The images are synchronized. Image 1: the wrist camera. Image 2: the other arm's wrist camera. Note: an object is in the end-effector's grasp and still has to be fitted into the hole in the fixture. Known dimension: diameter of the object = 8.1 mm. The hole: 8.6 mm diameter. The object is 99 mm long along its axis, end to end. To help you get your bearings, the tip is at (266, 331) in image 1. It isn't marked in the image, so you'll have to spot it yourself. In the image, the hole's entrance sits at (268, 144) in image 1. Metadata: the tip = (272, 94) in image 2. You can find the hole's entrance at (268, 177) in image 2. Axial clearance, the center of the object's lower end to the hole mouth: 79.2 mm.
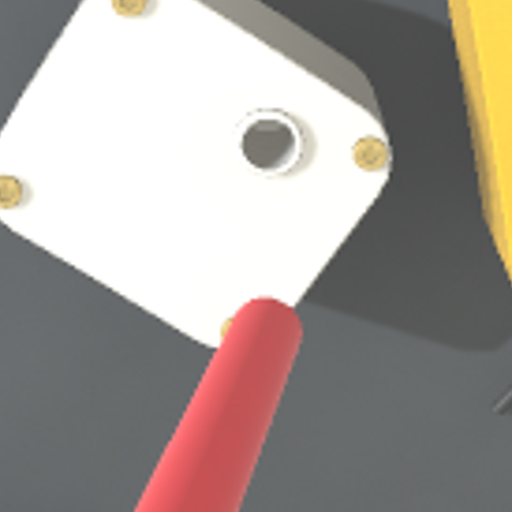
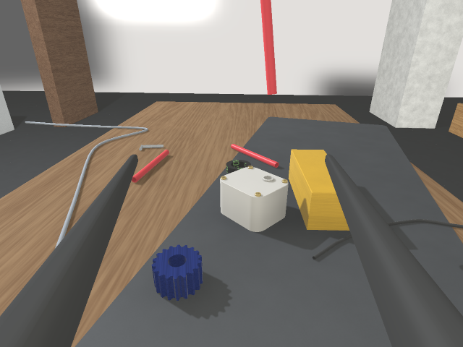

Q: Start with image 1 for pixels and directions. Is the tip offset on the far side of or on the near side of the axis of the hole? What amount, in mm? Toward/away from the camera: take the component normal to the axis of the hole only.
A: far side, 1 mm
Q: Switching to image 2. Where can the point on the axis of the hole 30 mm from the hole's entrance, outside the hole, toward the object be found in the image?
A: (270, 148)
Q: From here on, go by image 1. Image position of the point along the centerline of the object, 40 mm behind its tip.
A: (208, 464)
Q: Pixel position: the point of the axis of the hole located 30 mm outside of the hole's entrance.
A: (270, 199)
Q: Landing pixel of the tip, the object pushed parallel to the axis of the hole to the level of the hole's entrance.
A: (262, 148)
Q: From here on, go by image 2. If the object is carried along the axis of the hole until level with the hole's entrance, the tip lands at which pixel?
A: (267, 177)
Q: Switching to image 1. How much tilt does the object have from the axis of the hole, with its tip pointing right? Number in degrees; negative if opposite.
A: 7.9
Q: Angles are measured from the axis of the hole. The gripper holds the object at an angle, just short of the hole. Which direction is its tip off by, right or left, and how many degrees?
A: Right, 7.9 degrees
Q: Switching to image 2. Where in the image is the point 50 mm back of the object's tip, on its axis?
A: (267, 29)
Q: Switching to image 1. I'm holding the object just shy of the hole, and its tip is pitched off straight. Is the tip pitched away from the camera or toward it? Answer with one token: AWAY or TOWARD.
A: AWAY
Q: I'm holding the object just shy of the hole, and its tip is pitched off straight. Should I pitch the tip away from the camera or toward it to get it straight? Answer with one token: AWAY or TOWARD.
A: TOWARD
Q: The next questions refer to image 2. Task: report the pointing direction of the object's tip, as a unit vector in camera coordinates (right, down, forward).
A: [0.12, 0.94, 0.33]
